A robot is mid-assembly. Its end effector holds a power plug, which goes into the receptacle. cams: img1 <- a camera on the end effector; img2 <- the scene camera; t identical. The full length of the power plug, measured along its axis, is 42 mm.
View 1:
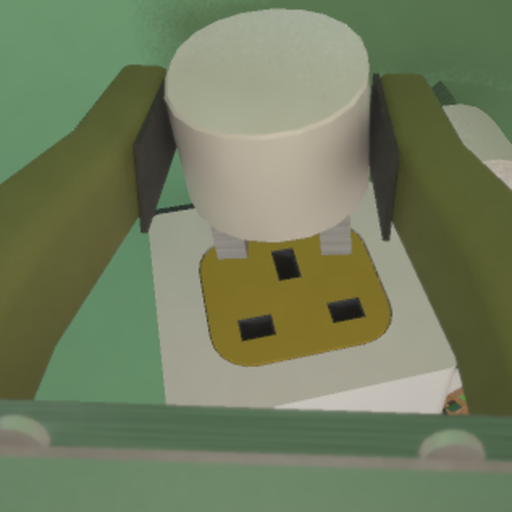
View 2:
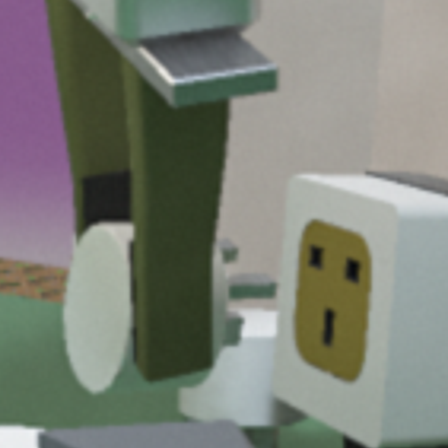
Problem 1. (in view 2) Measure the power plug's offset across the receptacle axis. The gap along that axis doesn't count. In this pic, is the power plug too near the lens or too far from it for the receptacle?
Too near
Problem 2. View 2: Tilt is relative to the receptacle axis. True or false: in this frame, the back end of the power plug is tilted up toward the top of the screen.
False
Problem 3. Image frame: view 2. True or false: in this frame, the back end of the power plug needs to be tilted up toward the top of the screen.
True
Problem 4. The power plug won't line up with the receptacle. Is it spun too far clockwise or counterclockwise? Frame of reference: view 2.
It's spun 14° too far clockwise.
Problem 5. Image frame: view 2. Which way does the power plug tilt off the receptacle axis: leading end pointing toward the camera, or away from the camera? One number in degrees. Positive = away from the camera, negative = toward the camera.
5
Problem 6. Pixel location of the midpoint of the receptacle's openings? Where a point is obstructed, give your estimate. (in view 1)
(292, 287)
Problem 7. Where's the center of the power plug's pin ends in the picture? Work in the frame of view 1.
(285, 217)
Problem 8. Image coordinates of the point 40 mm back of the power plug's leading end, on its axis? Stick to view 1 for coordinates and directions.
(267, 71)
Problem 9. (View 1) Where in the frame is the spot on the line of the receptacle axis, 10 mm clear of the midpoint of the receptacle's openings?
(293, 261)
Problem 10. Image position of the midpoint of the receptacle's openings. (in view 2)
(330, 299)
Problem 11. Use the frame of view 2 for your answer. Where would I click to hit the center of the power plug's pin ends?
(245, 301)
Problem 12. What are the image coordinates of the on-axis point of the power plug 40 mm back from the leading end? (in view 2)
(102, 308)
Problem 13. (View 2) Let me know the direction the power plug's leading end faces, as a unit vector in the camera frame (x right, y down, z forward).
[0.81, 0.07, 0.58]
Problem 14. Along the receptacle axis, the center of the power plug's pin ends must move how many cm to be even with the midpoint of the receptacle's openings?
2.6 cm
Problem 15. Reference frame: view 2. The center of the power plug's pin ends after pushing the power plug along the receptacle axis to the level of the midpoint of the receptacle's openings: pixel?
(334, 300)
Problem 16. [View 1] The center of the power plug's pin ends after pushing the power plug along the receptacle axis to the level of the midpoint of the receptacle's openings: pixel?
(285, 288)
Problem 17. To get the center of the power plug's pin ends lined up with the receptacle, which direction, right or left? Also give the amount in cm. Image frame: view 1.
Right, 0.2 cm
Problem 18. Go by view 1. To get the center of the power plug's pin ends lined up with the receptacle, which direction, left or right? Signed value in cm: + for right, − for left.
0.2
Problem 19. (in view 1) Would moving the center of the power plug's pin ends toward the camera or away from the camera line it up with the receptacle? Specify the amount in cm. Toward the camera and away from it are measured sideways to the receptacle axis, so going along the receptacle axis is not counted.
0.0 cm
